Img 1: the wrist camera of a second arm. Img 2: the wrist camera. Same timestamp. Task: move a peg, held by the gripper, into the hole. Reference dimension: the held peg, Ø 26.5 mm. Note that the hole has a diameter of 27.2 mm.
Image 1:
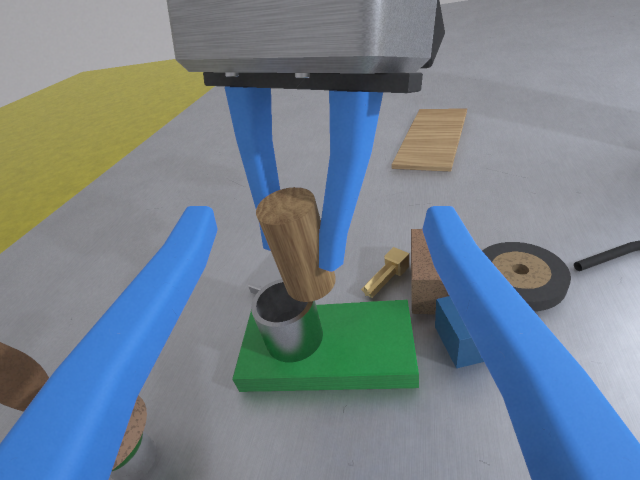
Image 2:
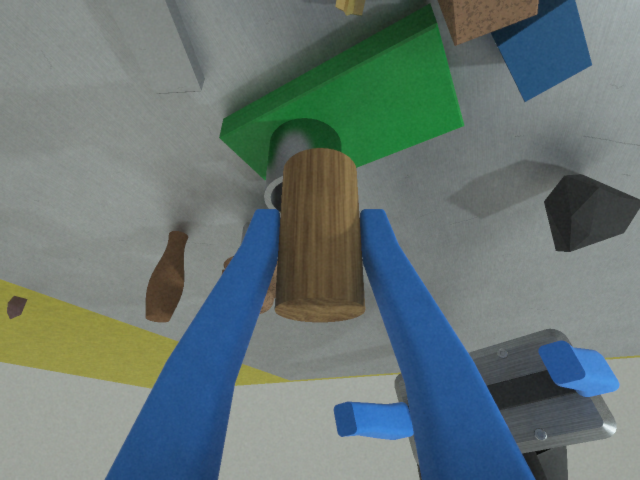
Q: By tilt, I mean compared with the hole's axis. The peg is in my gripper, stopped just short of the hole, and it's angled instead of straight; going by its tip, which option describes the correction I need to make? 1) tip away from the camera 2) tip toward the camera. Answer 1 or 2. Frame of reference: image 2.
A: 1
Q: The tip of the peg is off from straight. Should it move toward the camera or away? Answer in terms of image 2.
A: away
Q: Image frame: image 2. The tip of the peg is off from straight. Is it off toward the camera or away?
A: toward
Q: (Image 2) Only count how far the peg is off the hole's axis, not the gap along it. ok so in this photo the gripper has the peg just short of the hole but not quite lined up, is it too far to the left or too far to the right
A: too far to the right
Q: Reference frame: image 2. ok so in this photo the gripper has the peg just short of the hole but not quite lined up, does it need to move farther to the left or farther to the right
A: farther to the left
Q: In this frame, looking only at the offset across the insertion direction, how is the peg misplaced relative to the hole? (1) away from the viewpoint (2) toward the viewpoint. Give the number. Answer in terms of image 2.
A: 2
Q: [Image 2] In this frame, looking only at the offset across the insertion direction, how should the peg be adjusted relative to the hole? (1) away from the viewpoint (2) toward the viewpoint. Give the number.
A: 1
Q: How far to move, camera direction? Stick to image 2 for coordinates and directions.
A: 16.9 mm away from the camera.
